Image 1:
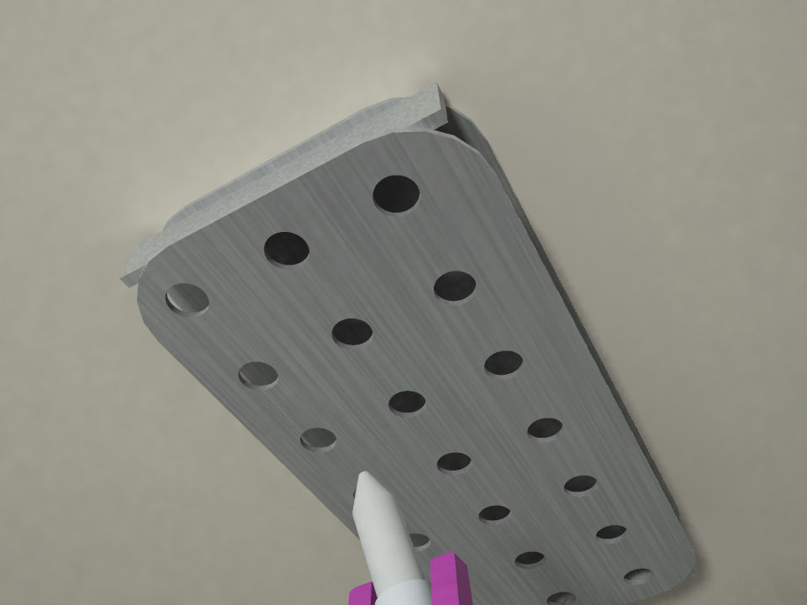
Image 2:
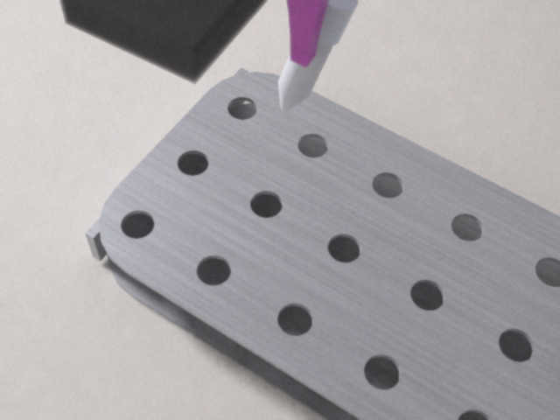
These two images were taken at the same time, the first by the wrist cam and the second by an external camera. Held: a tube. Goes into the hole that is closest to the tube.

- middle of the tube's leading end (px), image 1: (364, 474)
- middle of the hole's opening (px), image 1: (352, 334)
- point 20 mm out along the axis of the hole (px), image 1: (348, 396)
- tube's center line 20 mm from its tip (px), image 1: (395, 569)
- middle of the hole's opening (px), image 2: (266, 204)
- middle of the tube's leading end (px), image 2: (284, 108)
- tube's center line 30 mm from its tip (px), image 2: (328, 13)
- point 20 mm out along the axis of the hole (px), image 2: (268, 163)
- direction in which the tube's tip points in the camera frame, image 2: [-0.32, 0.60, 0.74]
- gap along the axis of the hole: 40.7 mm
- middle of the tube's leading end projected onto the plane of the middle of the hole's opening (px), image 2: (277, 199)
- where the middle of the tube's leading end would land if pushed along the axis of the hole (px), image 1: (368, 334)

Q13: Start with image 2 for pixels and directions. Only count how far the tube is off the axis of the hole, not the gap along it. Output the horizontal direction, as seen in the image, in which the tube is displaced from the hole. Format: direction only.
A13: right

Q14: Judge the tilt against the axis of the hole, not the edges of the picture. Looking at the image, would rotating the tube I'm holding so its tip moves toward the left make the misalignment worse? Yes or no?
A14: Yes

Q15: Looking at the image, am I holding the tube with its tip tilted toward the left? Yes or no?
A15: Yes

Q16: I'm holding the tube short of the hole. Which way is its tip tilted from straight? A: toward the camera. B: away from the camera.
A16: A

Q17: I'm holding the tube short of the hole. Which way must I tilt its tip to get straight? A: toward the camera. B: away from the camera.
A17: B

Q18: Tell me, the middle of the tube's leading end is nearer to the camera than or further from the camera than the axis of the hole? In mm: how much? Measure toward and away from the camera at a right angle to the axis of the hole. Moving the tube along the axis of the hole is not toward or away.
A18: further, 1.9 mm

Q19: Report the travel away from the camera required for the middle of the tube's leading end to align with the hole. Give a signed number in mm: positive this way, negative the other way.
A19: -1.9

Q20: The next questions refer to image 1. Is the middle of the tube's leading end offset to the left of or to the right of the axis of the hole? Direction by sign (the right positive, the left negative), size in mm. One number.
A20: 3.6

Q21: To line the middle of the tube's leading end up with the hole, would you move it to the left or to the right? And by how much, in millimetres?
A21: left, 3.6 mm

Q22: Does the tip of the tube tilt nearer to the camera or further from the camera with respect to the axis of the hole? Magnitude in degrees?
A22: nearer, 1°
